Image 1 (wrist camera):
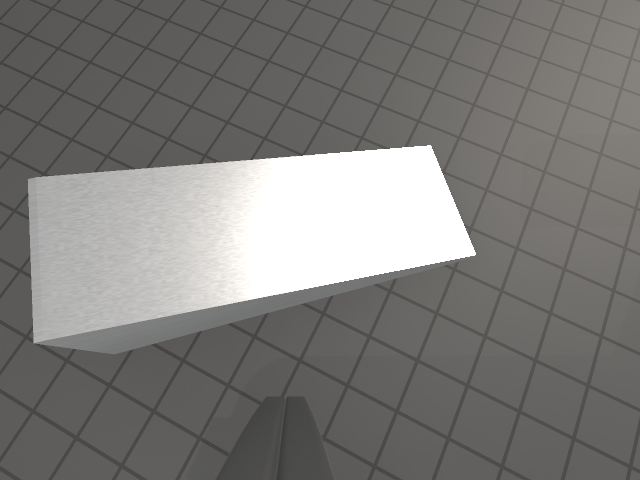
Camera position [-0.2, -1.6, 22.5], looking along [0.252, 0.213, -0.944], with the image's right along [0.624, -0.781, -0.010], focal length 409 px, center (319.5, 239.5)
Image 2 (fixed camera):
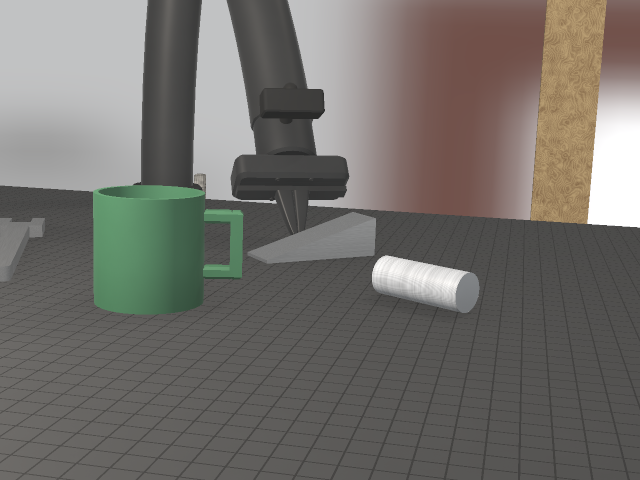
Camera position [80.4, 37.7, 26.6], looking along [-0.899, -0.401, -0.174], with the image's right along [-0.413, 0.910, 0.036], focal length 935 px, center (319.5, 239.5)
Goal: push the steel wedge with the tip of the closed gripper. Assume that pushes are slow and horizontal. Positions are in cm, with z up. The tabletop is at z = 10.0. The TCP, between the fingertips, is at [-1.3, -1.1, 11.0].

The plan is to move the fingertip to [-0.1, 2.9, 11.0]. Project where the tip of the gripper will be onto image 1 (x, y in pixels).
[203, 277]

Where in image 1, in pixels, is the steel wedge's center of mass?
[227, 244]

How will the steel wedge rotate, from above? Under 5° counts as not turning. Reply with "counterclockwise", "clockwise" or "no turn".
clockwise
